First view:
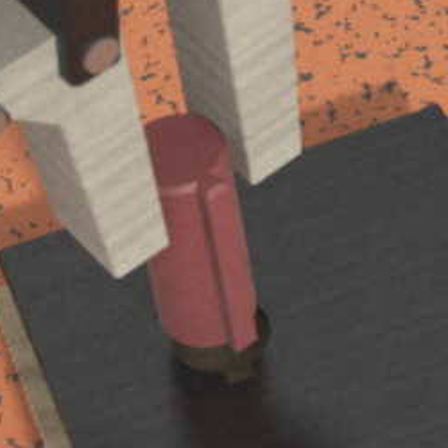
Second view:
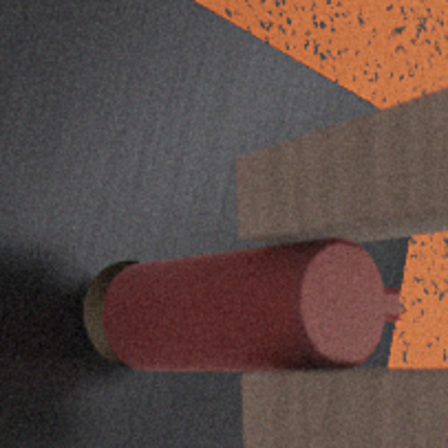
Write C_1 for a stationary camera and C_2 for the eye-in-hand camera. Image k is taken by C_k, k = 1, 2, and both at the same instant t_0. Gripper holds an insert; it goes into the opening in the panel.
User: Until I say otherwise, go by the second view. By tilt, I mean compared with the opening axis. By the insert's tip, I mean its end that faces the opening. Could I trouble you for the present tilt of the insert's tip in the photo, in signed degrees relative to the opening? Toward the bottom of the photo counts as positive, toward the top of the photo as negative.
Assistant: -4°

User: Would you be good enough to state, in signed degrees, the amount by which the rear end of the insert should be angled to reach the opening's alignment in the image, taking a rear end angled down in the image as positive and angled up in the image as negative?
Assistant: -4°

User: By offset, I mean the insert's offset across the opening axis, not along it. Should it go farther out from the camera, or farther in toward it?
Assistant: Farther out from the camera, 1.0 mm.

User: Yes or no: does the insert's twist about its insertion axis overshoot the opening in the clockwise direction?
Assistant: No

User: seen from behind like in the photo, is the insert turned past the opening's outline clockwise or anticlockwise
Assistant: anticlockwise

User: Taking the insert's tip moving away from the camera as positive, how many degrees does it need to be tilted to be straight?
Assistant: 3°

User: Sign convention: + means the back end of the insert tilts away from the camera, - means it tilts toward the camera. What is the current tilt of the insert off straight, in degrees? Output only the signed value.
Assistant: +3

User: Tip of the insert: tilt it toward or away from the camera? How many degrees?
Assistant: Away, 3°
